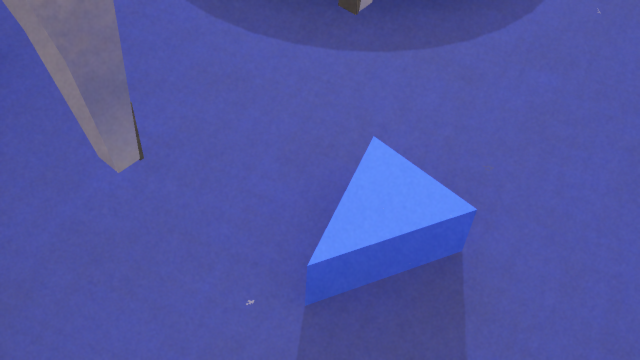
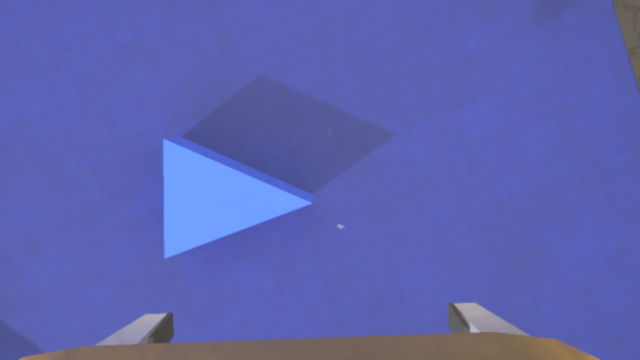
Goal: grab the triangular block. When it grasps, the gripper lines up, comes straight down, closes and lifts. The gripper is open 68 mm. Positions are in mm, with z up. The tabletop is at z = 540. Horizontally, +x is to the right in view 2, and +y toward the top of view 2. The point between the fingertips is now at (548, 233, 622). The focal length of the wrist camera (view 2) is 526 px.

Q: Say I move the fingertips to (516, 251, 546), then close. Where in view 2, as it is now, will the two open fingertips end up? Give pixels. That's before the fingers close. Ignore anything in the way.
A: (146, 203) and (321, 197)

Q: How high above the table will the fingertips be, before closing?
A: 6 mm

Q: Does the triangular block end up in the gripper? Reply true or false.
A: true

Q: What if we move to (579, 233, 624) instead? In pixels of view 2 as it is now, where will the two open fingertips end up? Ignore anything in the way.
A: (300, 326) and (579, 316)

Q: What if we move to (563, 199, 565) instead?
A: (263, 356) and (451, 349)
